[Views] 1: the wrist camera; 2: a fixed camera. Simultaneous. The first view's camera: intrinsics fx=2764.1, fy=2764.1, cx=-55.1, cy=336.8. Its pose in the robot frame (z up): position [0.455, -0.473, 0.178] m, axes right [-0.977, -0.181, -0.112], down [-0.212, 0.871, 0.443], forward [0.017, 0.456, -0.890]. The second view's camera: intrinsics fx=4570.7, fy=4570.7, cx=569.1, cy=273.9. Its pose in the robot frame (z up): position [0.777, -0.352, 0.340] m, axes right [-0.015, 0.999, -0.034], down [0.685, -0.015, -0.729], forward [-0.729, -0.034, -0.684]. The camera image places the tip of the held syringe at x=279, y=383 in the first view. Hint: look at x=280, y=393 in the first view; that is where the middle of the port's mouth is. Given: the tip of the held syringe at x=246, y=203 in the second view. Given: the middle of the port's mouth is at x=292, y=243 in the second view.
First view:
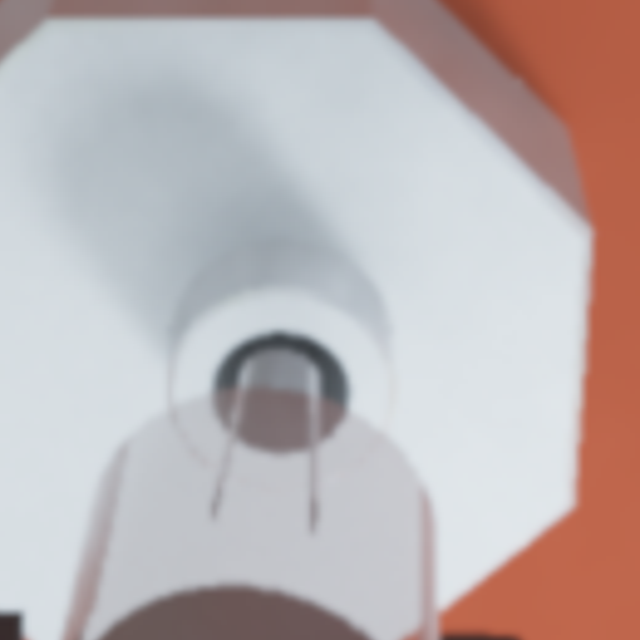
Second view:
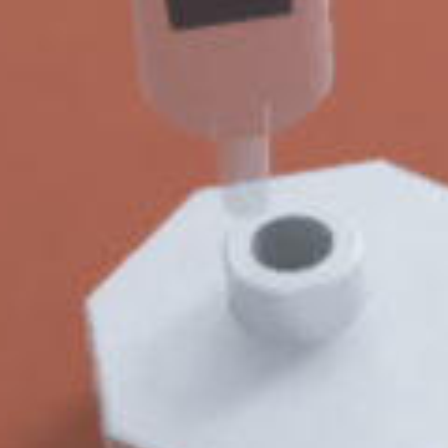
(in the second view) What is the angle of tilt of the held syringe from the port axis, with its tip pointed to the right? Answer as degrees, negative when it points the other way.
-1

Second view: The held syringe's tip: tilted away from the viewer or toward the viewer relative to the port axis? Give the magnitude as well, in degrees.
Away, 3°

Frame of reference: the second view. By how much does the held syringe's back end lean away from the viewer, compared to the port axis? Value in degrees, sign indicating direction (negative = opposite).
-3
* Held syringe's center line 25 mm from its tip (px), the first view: x=253, y=613
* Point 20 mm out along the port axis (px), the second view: x=276, y=94
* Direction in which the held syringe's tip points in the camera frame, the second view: [0.01, 0.70, 0.72]
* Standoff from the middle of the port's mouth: 6.6 mm
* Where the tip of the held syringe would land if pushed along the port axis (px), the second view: x=252, y=250
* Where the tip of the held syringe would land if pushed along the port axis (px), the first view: x=280, y=334
